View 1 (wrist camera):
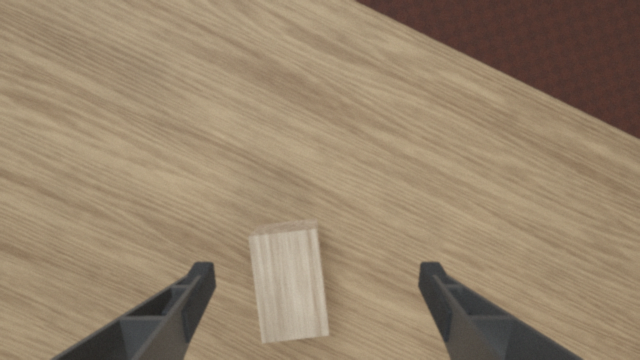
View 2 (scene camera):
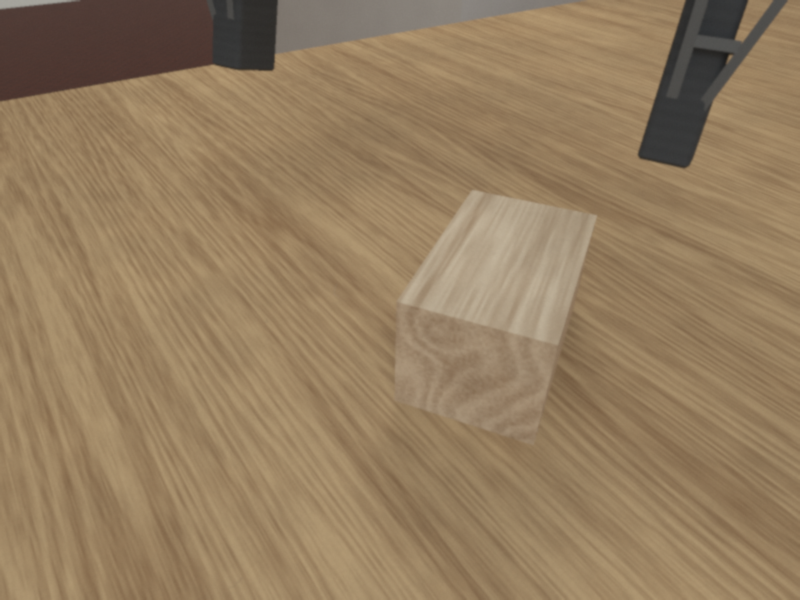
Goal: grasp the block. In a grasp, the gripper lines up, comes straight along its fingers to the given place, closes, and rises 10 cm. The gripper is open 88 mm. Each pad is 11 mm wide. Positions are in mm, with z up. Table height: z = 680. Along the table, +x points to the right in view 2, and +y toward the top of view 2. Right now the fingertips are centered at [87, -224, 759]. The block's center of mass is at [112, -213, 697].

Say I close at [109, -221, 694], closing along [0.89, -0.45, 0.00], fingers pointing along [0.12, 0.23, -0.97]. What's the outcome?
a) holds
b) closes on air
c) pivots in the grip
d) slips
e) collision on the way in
a
